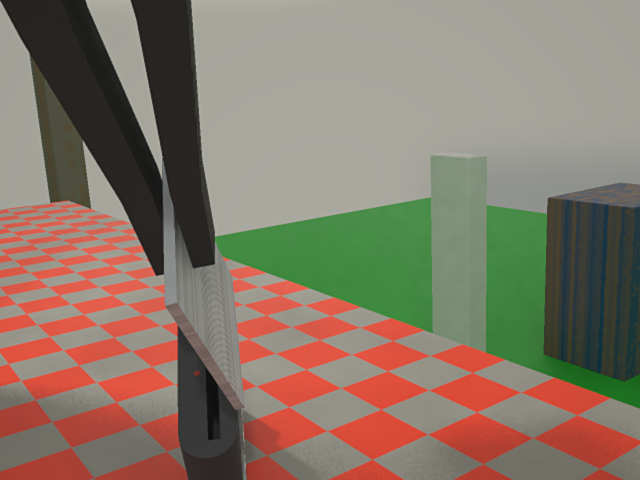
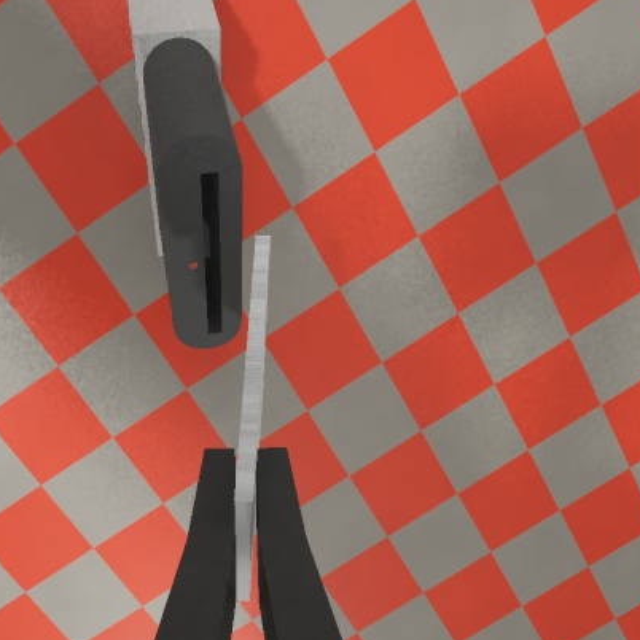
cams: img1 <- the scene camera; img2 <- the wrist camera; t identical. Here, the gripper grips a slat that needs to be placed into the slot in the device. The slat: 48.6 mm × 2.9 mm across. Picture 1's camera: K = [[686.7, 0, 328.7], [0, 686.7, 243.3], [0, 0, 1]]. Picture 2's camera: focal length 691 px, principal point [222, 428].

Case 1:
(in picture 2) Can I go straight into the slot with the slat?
Not yet. Tilt the slat's back end 13 degrees right, pivoting on its leading end. Move the slat 8.3 mm left and 2.2 mm toward the camera. Then slide it straight in.
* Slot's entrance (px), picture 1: [211, 372]
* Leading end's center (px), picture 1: [233, 339]
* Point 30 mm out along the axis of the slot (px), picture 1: [203, 319]
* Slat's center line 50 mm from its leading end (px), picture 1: [181, 246]
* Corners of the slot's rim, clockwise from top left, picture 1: [203, 314], [214, 313], [220, 438], [208, 440]
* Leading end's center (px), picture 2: [260, 315]
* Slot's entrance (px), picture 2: [212, 262]
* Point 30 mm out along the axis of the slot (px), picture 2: [230, 351]
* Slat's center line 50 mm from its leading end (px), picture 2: [246, 511]
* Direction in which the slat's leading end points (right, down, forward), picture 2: [0.08, -0.84, 0.53]
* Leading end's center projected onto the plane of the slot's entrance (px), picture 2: [246, 261]
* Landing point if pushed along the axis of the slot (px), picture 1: [236, 371]
